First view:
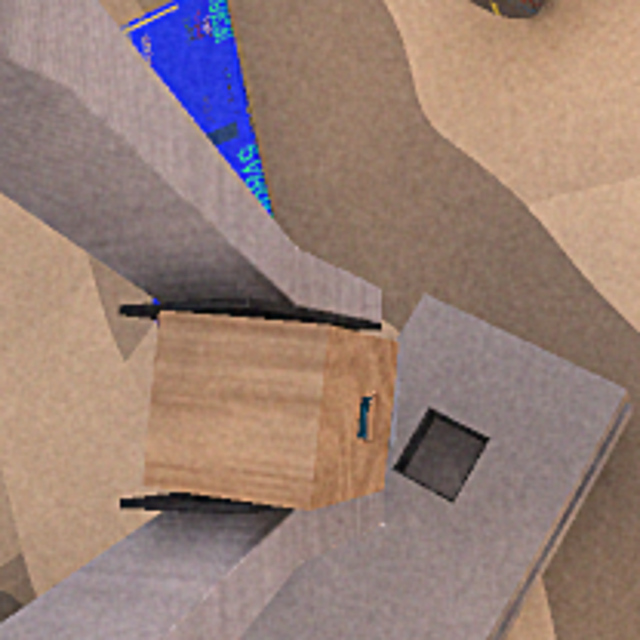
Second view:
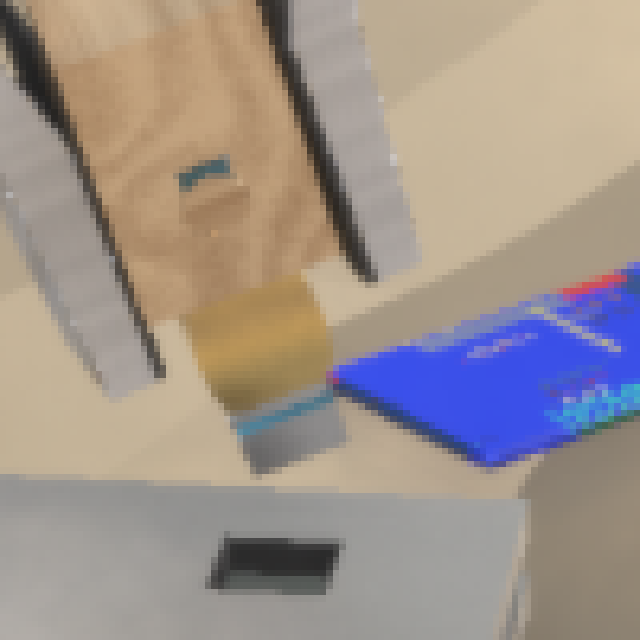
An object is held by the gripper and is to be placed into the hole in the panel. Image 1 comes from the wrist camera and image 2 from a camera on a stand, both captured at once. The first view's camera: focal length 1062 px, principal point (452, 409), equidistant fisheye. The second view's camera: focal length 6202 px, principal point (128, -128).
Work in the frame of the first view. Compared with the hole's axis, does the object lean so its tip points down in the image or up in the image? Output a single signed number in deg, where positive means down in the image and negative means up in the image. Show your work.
Tip at (367, 408)
30 mm back along its center line: (295, 408)
If it were straight, that would be at (286, 333)
The difference has a component of 71.7 px down in the image
At about 8.04 px/mm, that's 71.7 / 8.04 = 8.9 mm
Its rear end leans asin(8.9 / 30) = 17° that way, so its tip points up in the image
Answer: -17
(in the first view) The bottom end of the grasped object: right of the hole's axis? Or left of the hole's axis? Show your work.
Tip at (367, 408), hole at (440, 454)
Gap along the axis ≈ 7.9 mm
Pushed straight in, it lands at (384, 423)
Its miss has a component of 57.0 px left
Scale that way ≈ 6.48 px/mm
Offset = 57.0 / 6.48 = 8.8 mm
Answer: left
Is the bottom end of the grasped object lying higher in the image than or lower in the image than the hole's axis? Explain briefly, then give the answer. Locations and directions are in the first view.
Tip at (367, 408), hole at (440, 454)
Gap along the axis ≈ 7.9 mm
Pushed straight in, it lands at (384, 423)
Its miss has a component of 34.6 px up in the image
Scale that way ≈ 6.48 px/mm
Offset = 34.6 / 6.48 = 5.3 mm
Answer: higher
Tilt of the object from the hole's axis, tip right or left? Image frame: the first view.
left
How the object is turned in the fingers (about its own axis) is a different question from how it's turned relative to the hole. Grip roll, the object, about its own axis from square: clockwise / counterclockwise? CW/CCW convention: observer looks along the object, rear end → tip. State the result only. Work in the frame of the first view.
clockwise
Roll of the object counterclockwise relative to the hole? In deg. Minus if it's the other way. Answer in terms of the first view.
21
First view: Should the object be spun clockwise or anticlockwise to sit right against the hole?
clockwise
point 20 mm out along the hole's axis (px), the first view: (400, 414)
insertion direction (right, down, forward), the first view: [0.25, 0.29, 0.92]
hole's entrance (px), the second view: (274, 565)
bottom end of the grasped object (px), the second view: (290, 436)
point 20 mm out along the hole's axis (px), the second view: (269, 360)
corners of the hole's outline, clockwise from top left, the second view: (228, 538), (337, 544), (321, 593), (210, 587)
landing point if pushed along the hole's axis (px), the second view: (292, 515)
